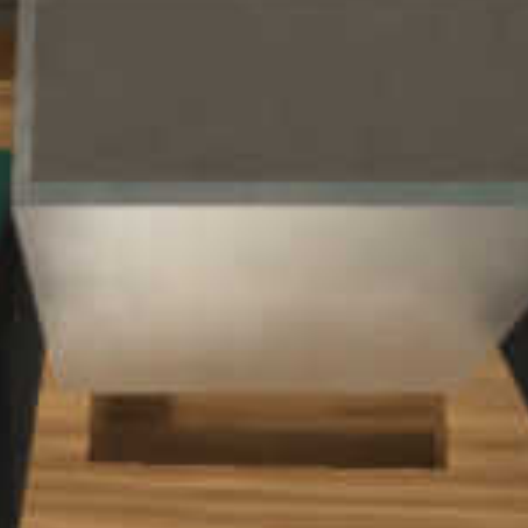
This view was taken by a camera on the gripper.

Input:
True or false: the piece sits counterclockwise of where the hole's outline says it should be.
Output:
True.

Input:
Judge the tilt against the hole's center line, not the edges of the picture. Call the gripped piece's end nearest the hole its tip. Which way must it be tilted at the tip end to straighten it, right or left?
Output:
right

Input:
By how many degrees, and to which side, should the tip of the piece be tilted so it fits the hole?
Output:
6° to the right

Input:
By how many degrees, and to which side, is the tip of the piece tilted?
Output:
6° to the left
